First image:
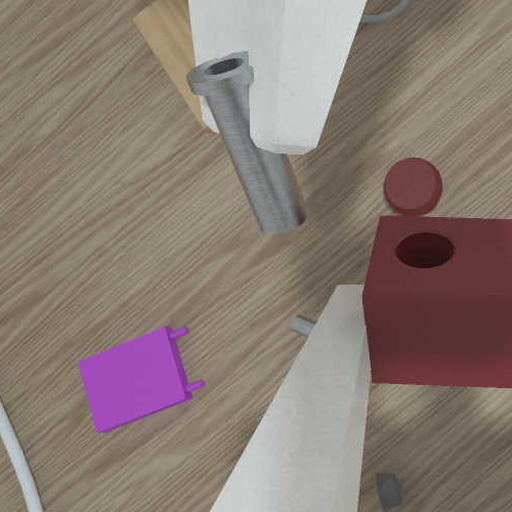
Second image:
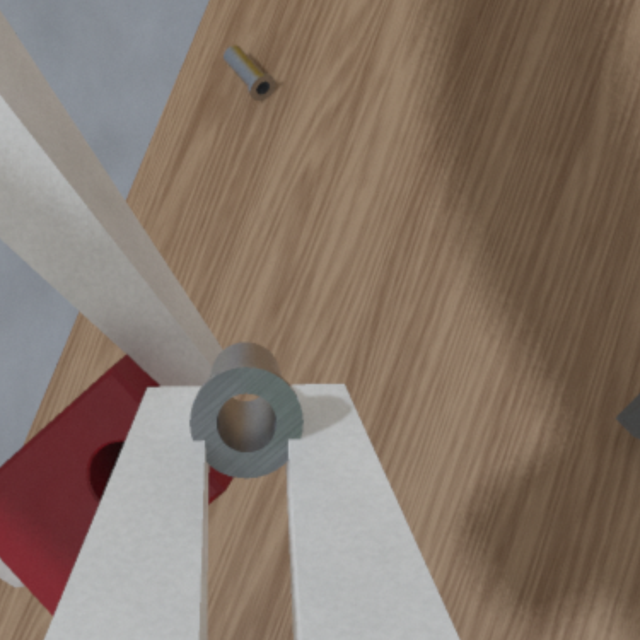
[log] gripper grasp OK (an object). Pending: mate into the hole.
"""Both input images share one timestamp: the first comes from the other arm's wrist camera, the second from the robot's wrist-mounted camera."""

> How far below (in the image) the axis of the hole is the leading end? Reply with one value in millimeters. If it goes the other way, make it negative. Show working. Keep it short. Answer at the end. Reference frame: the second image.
Leading end at (245, 376), hole at (124, 478)
Gap along the axis ≈ 5.5 mm
Pushed straight in, it lands at (253, 366)
Its miss has a component of 119.6 px toward the top of the picture
Scale that way ≈ 7.15 px/mm
Offset = 119.6 / 7.15 = 16.7 mm
Final answer: -16.7
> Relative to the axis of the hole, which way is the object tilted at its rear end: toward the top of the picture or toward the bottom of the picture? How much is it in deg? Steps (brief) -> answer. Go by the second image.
Leading end at (245, 376)
20 mm back along its center line: (246, 408)
If it were straight, that would be at (211, 420)
The difference has a component of 13.2 px toward the top of the picture
At about 8.6 px/mm, that's 13.2 / 8.6 = 1.5 mm
Its rear end leans asin(1.5 / 20) = 4° that way, so its leading end points toward the bottom of the picture
Final answer: Up, 4°
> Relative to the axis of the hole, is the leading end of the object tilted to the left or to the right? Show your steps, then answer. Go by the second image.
Leading end at (245, 376)
20 mm back along its center line: (246, 408)
If it were straight, that would be at (211, 420)
The difference has a component of 34.1 px to the right
At about 8.78 px/mm, that's 34.1 / 8.78 = 3.9 mm
Its rear end leans asin(3.9 / 20) = 11° that way, so its leading end points to the left
Final answer: Left
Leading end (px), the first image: (284, 220)
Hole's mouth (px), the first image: (425, 248)
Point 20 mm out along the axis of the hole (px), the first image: (420, 150)
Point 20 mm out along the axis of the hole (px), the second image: (78, 530)
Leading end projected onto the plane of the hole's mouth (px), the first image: (288, 244)
